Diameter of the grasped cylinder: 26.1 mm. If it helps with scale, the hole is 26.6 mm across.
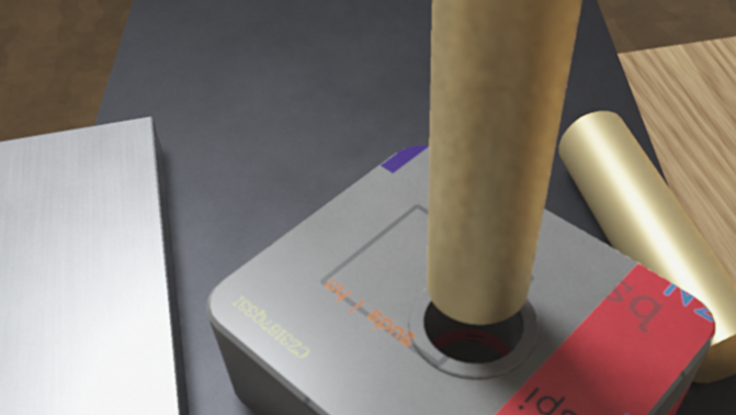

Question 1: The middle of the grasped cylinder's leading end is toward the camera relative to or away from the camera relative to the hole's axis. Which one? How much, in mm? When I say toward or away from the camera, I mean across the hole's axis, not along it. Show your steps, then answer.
Tip at [477, 283], hole at [473, 321]
Gap along the axis ≈ 11.4 mm
Pushed straight in, it lands at [475, 310]
Its miss has a component of 11.2 px away from the camera
Scale that way ≈ 2.99 px/mm
Offset = 11.2 / 2.99 = 3.7 mm
So: 3.7 mm away
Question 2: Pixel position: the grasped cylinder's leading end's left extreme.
[427, 278]
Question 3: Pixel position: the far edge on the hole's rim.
[477, 283]
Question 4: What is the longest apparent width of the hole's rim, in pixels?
101
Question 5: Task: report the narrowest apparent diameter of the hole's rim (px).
80
